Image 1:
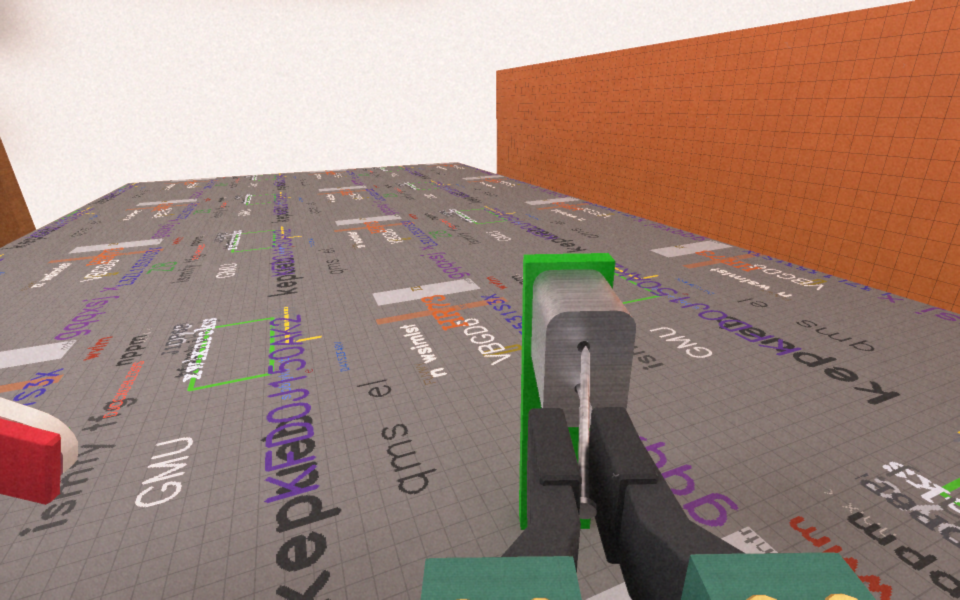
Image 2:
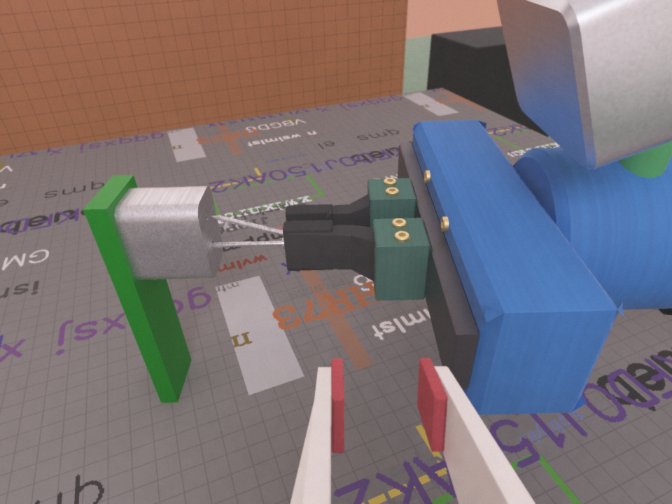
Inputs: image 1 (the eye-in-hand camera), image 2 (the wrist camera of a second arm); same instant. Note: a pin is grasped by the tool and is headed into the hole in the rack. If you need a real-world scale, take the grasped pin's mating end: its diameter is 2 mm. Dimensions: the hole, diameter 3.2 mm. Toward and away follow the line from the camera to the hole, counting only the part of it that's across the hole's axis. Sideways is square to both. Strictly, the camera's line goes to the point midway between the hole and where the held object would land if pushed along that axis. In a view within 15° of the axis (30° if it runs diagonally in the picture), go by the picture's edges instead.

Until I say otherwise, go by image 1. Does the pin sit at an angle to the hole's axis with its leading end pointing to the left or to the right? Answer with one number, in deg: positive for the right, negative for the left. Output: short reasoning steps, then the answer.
Leading end at (585, 346)
30 mm back along its center line: (584, 446)
If it were straight, that would be at (620, 426)
The difference has a component of 41.8 px to the left
At about 5.51 px/mm, that's 41.8 / 5.51 = 7.6 mm
Its rear end leans asin(7.6 / 30) = 15° that way, so its leading end points to the right
Answer: +15

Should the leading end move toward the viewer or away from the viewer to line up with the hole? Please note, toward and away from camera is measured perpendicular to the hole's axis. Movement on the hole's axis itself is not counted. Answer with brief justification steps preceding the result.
Image 1: leading end at (585, 346), hole at (583, 346)
Image 2: leading end at (211, 216), hole at (207, 218)
Let g be the gap along the axis, d the offset away from image 1's camera, and s the offset to the right in image 1
s ≈ 0.5 mm
In image 1 it looks 0.1 mm out along the axis: 0.52 g + 0.86 d = 0.1
In image 2 it looks 1.7 mm out along the axis: 0.96 g + 0.23 d + 0.16 s = 1.7
Solving: g = 1.9 mm, d = -1.1 mm
Answer: away

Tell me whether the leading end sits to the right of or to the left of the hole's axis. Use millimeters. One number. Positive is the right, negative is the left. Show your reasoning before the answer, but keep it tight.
Leading end at (585, 346), hole at (583, 346)
Gap along the axis ≈ 1.9 mm
Pushed straight in, it lands at (584, 342)
Its miss has a component of 2.1 px to the right
Scale that way ≈ 4.16 px/mm
Offset = 2.1 / 4.16 = 0.5 mm
Answer: +0.5

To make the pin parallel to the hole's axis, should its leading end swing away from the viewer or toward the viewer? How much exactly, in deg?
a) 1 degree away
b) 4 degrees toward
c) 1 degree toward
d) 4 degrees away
d
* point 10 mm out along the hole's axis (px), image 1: (592, 368)
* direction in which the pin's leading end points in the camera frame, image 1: [0.20, -0.53, 0.83]
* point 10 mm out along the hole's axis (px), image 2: (233, 218)
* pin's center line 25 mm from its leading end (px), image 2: (275, 231)
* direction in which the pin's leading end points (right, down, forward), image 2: [-0.97, -0.23, 0.07]
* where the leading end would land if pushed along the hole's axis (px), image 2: (206, 216)

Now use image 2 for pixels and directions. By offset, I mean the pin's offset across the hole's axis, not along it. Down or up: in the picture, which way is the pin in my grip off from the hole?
up

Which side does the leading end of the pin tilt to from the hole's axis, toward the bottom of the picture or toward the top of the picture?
up

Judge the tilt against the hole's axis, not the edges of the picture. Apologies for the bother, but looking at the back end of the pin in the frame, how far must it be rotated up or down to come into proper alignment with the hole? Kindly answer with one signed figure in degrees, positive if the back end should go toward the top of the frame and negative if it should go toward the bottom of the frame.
+14°
